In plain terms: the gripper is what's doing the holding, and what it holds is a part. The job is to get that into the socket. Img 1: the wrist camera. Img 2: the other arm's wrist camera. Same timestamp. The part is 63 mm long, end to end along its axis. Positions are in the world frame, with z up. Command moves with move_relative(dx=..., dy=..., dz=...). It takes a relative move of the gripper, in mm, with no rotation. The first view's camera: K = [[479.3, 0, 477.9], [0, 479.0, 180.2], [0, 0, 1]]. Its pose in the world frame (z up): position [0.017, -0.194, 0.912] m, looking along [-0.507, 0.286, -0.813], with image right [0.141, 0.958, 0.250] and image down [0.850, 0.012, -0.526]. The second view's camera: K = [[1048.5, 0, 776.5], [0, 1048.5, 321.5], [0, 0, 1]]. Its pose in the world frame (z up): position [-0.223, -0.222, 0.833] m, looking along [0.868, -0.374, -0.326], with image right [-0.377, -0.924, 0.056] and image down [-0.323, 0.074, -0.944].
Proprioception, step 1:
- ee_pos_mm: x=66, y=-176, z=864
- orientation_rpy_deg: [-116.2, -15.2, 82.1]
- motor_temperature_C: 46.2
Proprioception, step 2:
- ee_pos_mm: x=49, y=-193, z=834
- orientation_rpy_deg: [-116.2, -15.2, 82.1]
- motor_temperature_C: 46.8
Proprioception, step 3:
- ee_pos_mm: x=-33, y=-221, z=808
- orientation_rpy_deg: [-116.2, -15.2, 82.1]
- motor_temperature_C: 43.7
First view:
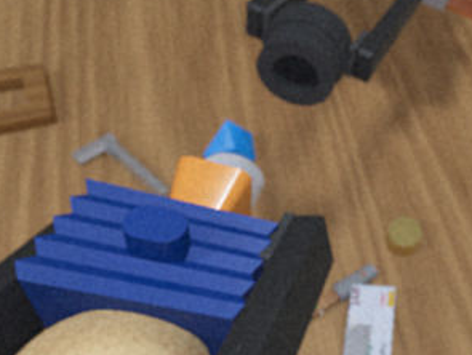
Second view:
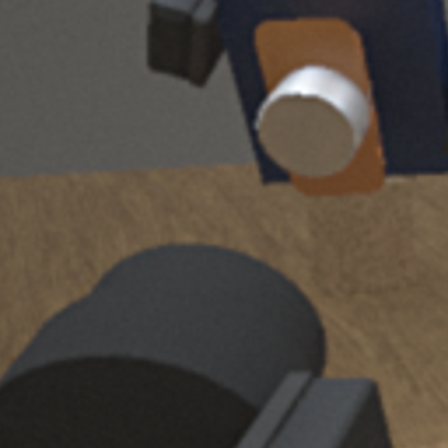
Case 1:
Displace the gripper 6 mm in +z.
move_relative(dx=0, dy=0, dz=6)
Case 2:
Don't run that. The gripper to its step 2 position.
move_relative(dx=82, dy=28, dz=26)
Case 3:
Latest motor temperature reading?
43.7 C
